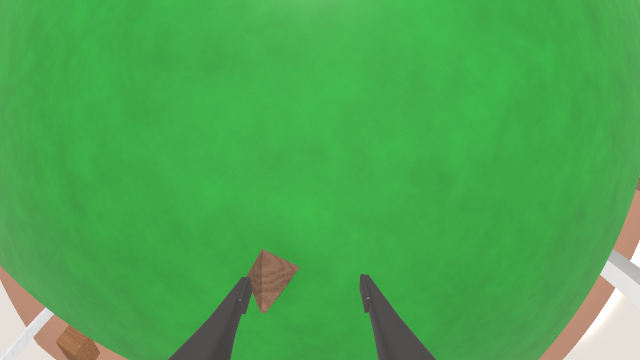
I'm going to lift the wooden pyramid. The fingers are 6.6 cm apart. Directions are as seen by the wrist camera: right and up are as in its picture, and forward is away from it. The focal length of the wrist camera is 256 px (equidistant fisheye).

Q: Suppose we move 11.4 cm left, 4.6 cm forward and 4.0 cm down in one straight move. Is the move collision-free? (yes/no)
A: no

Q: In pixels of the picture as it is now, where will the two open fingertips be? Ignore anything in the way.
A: (154, 289) and (214, 297)

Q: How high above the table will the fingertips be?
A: 2.3 cm

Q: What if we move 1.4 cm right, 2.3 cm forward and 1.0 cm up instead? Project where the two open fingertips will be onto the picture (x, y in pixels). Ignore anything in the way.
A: (278, 257) and (374, 253)

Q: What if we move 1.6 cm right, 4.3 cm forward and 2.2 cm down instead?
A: (286, 289) and (370, 285)

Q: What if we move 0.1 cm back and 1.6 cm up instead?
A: (249, 260) and (360, 257)

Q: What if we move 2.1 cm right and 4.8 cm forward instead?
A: (293, 260) and (377, 257)

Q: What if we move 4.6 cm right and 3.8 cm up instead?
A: (326, 225) and (433, 218)

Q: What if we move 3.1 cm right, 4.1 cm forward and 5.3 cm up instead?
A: (305, 194) and (393, 191)
